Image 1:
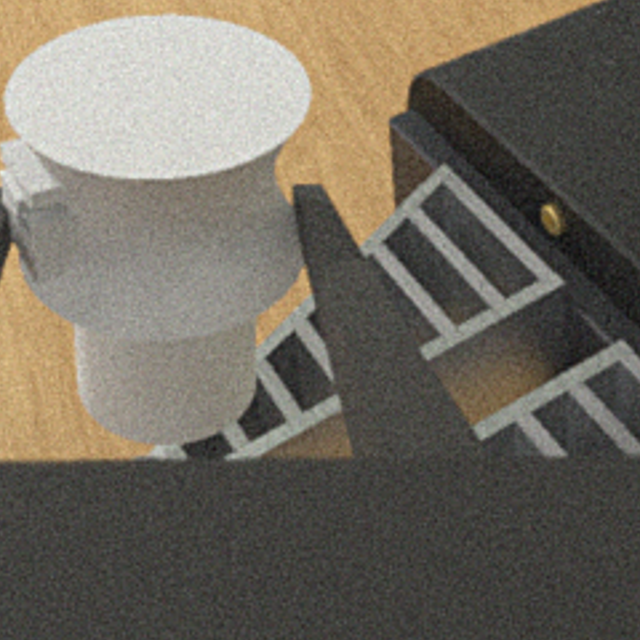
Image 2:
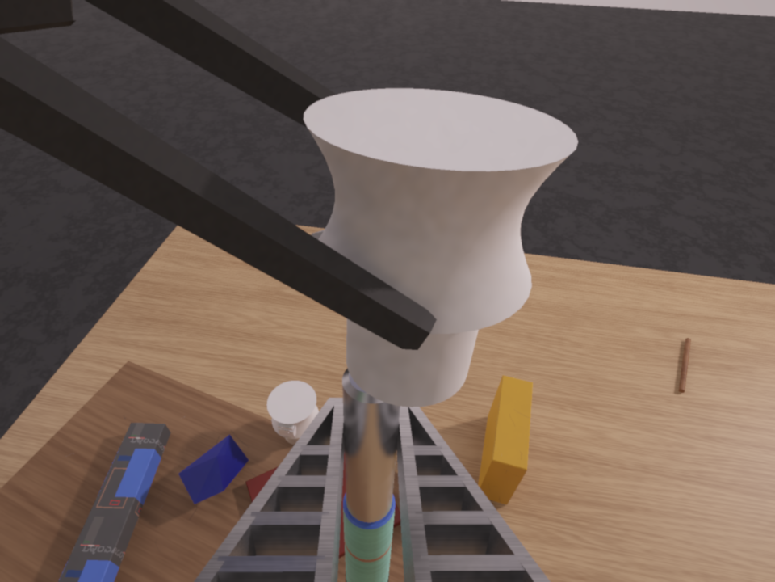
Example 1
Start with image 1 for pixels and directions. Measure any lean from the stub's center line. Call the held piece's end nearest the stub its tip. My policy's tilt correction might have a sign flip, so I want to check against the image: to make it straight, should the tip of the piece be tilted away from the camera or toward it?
The tip should be tilted away from the camera.
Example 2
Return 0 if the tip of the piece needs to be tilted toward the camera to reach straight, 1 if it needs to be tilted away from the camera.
1
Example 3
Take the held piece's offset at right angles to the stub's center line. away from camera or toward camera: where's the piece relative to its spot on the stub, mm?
away from camera, 8 mm
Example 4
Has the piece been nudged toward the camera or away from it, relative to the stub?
Away from it
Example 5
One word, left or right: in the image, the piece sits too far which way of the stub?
right
